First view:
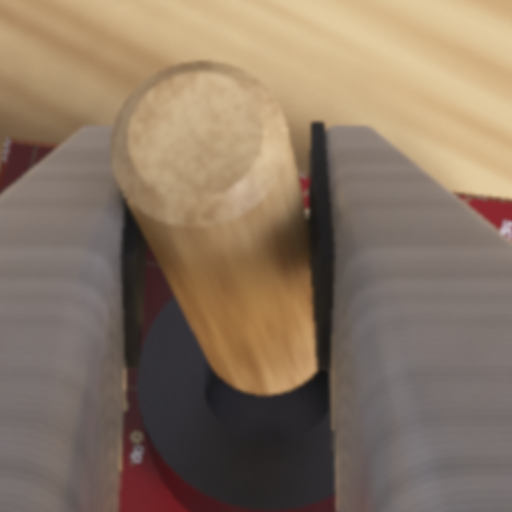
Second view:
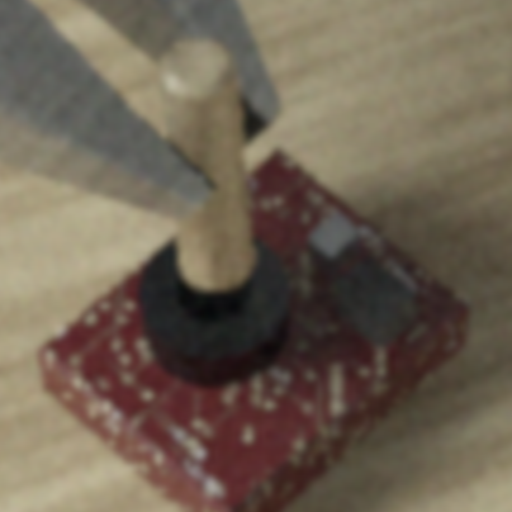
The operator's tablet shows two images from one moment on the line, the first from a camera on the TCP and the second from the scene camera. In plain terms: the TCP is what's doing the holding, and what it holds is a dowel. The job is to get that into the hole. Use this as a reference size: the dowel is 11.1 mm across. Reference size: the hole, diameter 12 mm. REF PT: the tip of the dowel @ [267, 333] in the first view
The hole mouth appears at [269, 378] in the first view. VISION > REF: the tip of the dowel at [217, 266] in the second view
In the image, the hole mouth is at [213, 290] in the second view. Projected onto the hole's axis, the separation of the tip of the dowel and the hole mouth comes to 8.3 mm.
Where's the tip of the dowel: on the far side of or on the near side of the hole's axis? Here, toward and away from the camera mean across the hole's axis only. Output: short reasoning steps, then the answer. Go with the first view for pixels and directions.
The first view: tip at [267, 333], hole at [269, 378]
The second view: tip at [217, 266], hole at [213, 290]
Let g be the gap along the axis, d the offset away from the first view's camera, and s the offset to the right in the first view
s ≈ -0.1 mm
In the first view it looks 3.8 mm out along the axis: 0.33 g + 0.94 d = 3.8
In the second view it looks 3.7 mm out along the axis: 0.51 g - 0.55 d - 0.66 s = 3.7
Solving: g = 8.3 mm, d = 1.1 mm
Final answer: far side
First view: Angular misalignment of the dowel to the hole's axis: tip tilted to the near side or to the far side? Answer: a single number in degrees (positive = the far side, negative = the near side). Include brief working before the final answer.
Tip at [267, 333]
30 mm back along its center line: [227, 221]
If it were straight, that would be at [263, 180]
The difference has a component of 38.6 px to the near side
At about 12.88 px/mm, that's 38.6 / 12.88 = 3.0 mm
Its upper end leans asin(3.0 / 30) = 6° that way, so its tip points to the far side
Final answer: 6
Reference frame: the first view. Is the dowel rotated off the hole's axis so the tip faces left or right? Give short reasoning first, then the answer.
Tip at [267, 333]
30 mm back along its center line: [227, 221]
If it were straight, that would be at [263, 180]
The difference has a component of 37.6 px left
At about 14.23 px/mm, that's 37.6 / 14.23 = 2.6 mm
Its upper end leans asin(2.6 / 30) = 5° that way, so its tip points right
Final answer: right
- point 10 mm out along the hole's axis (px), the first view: [268, 338]
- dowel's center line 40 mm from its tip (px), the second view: [200, 93]
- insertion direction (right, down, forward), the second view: [-0.05, 0.49, 0.87]
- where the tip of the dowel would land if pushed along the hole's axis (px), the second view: [219, 294]
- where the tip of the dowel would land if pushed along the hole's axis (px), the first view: [268, 367]
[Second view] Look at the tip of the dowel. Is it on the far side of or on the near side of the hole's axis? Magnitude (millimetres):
near side, 0.6 mm
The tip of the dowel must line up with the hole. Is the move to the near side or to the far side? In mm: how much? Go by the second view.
far side, 0.6 mm
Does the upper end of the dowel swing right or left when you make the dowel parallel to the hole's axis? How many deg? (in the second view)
right, 1°
